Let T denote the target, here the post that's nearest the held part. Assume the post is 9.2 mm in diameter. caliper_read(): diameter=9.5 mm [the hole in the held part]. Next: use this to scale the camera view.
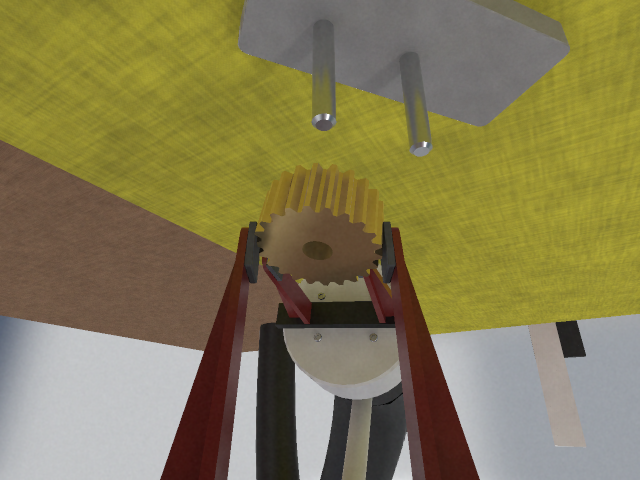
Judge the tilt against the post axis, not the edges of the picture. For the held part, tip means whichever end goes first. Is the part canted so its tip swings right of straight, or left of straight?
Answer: Right
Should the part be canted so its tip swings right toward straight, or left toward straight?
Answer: Left
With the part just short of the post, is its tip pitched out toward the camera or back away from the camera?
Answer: Back away from the camera
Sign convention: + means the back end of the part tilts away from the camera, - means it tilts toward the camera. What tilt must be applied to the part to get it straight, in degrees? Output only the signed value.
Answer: +14
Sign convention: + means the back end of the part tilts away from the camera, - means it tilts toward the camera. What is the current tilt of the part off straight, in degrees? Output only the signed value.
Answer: -14
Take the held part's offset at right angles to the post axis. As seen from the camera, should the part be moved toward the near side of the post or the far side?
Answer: near
